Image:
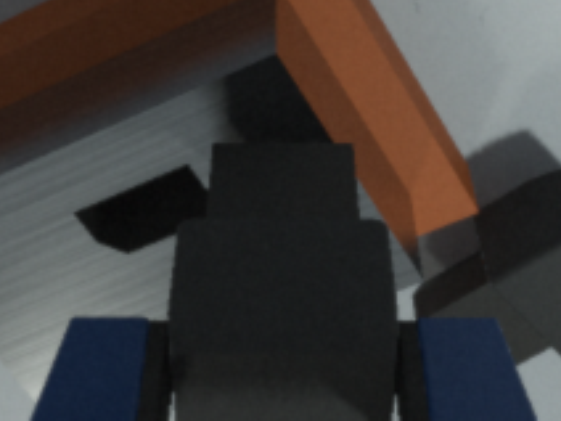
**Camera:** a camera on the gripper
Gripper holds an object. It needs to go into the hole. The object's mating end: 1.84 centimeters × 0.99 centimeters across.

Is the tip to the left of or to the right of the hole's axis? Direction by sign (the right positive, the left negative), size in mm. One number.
17.8
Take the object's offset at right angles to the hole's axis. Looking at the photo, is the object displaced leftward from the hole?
No
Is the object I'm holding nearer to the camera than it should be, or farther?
It's nearer than it should be.
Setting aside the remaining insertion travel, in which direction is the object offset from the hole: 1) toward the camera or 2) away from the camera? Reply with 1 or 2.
1
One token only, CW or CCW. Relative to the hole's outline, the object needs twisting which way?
CCW
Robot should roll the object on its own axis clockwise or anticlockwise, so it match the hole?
anticlockwise
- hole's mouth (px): (148, 213)
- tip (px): (283, 171)
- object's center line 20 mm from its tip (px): (283, 294)
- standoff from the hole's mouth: 3.4 mm
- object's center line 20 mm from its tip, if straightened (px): (283, 294)
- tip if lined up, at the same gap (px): (145, 232)
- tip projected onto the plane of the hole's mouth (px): (283, 154)
